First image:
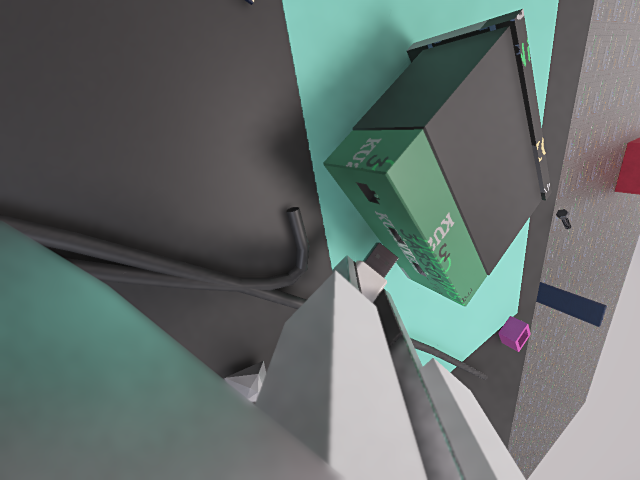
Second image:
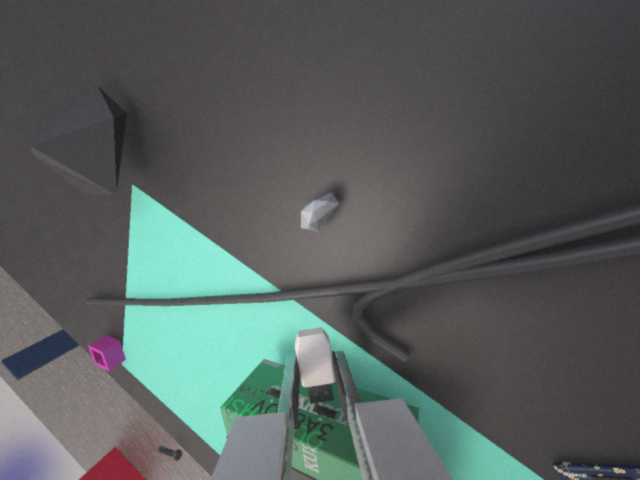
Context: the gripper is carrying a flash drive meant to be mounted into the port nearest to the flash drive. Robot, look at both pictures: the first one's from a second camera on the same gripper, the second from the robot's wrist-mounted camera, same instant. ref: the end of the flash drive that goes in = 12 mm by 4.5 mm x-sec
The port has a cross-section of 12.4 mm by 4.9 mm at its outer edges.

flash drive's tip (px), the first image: [387, 250]
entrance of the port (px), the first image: [396, 235]
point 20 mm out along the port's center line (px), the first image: [370, 268]
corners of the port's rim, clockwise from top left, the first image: [387, 226], [395, 229], [405, 245], [398, 242]
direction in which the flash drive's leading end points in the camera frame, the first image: [0.61, -0.78, 0.14]
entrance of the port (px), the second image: [324, 411]
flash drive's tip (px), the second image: [321, 398]
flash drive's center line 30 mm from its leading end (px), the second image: [313, 349]
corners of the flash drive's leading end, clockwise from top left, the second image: [309, 397], [332, 393], [333, 400], [310, 404]
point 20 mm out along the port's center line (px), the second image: [321, 381]
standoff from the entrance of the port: 8.0 mm
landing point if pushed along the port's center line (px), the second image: [322, 410]
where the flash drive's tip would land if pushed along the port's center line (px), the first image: [397, 237]
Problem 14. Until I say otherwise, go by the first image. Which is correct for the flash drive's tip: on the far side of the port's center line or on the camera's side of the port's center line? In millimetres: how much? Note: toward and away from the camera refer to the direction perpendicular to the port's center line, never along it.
far side, 0.7 mm
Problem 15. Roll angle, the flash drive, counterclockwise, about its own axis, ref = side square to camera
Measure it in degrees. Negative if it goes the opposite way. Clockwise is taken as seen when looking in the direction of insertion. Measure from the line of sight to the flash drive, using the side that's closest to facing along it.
-18
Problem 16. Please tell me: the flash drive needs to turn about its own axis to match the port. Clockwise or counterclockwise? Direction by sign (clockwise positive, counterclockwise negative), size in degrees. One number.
31
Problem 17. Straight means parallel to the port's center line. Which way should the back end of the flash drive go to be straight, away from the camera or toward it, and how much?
Toward the camera, 3 degrees.
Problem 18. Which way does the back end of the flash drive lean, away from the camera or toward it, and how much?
Away from the camera, 3 degrees.
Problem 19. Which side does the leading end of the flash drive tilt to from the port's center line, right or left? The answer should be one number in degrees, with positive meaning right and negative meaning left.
-2
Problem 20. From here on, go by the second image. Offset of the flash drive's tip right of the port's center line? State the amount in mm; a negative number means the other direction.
-0.9
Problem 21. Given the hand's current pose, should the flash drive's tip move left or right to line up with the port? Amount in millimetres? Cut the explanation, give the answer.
right, 0.9 mm
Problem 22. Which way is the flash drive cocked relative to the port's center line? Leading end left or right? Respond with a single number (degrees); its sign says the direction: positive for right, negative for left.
3
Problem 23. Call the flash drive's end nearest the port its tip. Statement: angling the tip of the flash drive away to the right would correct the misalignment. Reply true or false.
false
